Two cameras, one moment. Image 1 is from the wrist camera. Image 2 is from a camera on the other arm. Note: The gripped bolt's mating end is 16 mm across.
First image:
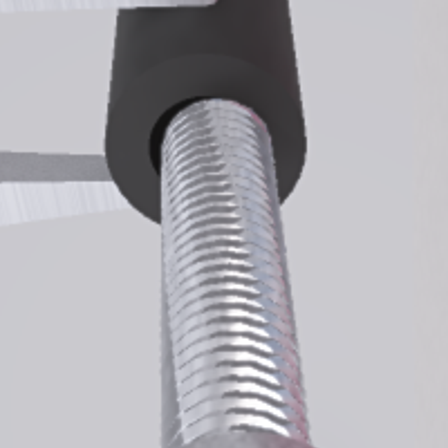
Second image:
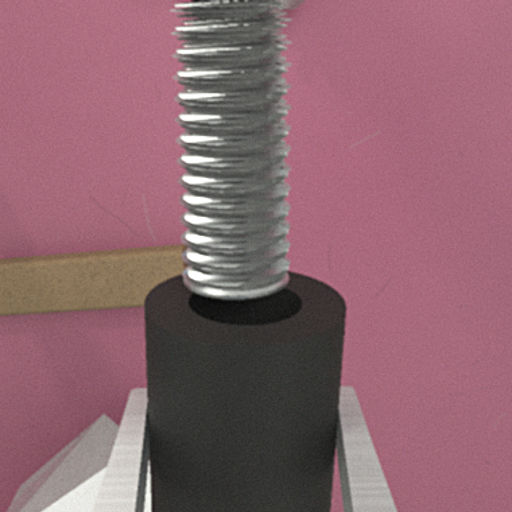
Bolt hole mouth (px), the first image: (206, 148)
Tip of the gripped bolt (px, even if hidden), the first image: (216, 146)
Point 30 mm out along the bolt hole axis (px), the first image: (207, 260)
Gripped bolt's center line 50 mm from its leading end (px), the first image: (229, 341)
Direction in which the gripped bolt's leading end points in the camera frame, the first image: [-0.06, -0.60, 0.80]
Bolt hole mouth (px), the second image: (245, 301)
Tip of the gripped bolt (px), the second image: (236, 282)
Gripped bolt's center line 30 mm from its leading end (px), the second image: (232, 69)
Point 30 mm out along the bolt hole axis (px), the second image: (249, 90)
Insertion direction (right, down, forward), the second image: [-0.02, 0.90, 0.43]
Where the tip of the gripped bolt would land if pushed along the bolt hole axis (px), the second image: (236, 297)
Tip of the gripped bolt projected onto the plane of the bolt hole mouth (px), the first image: (216, 138)

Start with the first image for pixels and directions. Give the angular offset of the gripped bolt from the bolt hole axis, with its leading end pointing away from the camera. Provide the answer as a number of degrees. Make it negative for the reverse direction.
2

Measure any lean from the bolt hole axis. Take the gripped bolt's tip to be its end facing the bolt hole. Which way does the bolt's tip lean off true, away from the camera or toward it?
Away

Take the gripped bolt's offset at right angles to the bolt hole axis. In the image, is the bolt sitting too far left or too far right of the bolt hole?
Right

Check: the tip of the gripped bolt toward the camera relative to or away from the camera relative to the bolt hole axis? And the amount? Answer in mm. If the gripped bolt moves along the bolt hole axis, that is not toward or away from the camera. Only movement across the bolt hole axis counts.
Toward, 1.5 mm

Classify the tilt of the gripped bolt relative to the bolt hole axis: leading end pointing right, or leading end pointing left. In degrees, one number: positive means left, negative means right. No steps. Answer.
1

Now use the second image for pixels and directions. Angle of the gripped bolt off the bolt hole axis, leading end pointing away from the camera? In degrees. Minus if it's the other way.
-1

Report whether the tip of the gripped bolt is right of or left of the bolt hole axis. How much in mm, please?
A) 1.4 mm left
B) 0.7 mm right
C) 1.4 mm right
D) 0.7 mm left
A
